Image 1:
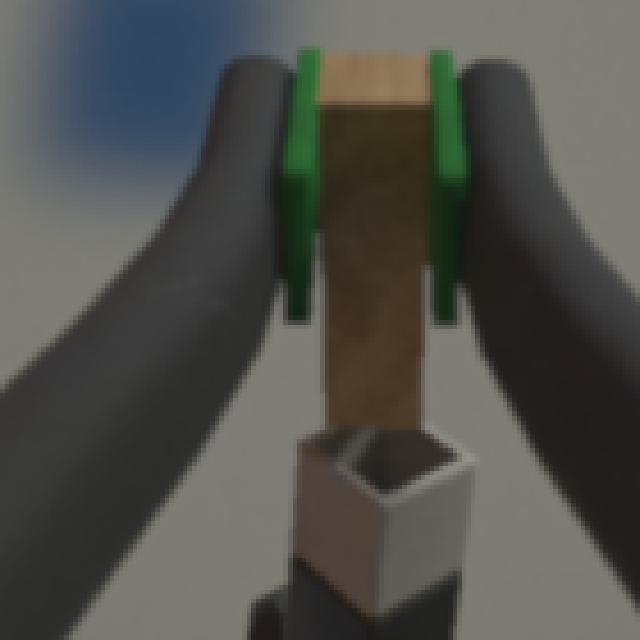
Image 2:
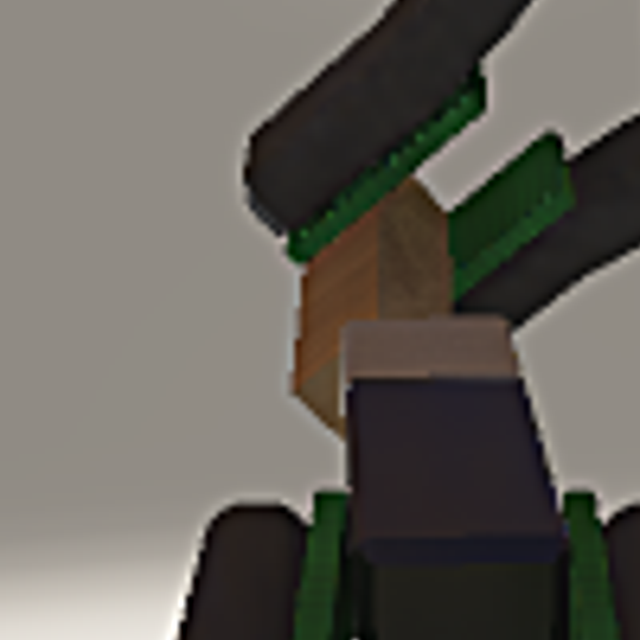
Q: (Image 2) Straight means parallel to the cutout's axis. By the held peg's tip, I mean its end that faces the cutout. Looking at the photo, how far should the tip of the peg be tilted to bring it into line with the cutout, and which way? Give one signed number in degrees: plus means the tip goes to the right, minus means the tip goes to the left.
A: 4°
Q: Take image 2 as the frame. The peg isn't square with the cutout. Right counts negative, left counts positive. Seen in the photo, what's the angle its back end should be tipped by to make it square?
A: 4°
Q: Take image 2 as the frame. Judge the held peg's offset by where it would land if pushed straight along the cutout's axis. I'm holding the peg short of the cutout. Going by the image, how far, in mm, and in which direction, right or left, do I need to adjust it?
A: 4 mm, right
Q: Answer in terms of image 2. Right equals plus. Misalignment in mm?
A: -4 mm
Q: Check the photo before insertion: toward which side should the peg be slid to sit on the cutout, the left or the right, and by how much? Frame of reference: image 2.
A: The right, 4 mm
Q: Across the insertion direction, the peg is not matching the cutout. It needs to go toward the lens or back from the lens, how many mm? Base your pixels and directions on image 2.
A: Toward the lens, 1 mm.
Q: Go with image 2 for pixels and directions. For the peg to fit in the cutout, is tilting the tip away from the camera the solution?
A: No
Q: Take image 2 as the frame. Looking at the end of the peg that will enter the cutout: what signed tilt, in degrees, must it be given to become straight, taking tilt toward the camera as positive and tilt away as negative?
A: 8°
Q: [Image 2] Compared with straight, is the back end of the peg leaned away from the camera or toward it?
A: Toward the camera
